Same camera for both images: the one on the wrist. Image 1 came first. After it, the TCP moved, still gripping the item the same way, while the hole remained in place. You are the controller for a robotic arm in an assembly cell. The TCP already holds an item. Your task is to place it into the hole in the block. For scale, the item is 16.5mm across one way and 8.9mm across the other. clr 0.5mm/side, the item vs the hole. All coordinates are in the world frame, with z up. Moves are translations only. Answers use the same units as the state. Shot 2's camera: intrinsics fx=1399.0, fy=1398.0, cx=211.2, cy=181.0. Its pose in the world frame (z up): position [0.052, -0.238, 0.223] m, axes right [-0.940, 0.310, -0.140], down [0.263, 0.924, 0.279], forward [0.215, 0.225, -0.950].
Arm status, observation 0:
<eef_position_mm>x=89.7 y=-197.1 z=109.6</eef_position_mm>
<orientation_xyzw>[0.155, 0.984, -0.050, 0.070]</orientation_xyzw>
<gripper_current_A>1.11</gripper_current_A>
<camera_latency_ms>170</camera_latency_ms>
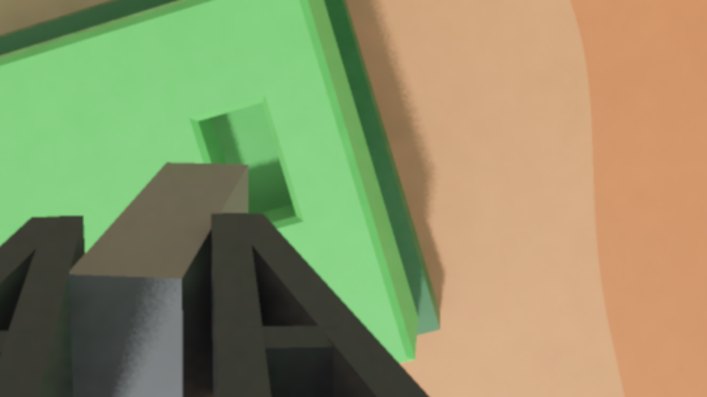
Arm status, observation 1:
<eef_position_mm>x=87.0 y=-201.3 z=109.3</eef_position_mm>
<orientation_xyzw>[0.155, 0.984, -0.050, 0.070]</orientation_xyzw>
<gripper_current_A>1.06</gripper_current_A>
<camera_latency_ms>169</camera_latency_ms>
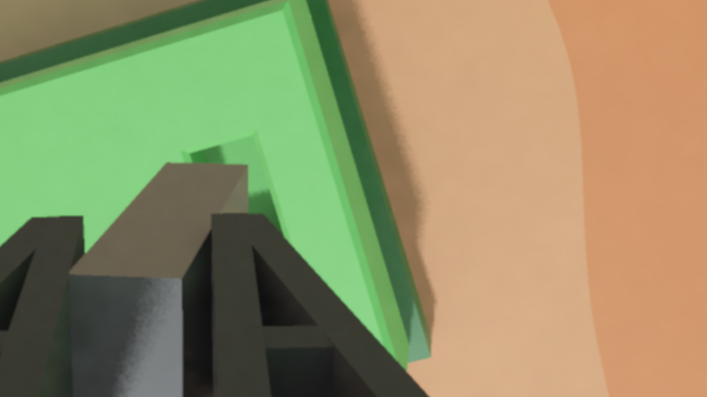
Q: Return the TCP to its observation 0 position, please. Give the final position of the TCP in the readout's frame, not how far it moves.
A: x=89.7 y=-197.1 z=109.6
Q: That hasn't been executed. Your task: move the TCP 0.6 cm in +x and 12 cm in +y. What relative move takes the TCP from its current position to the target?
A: x=6.0 y=120.0 z=0.0
